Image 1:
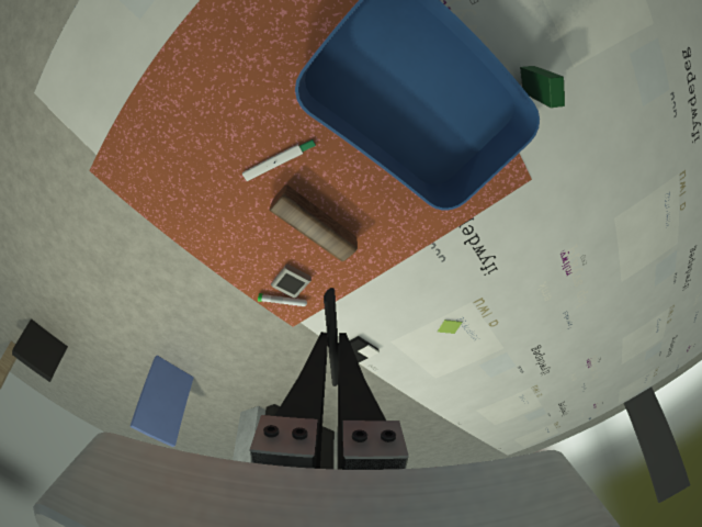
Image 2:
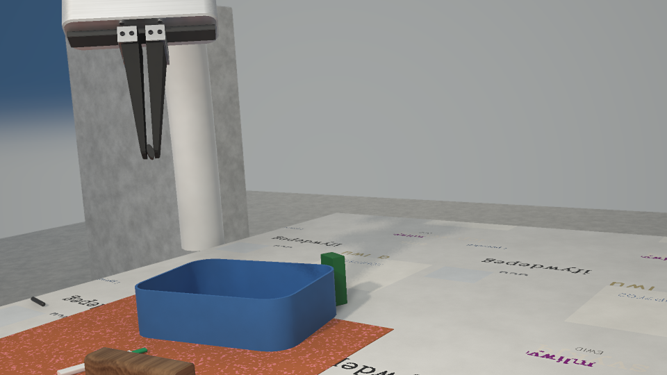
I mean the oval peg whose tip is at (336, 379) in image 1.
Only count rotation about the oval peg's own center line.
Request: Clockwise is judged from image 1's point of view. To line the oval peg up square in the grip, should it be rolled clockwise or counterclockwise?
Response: Counterclockwise
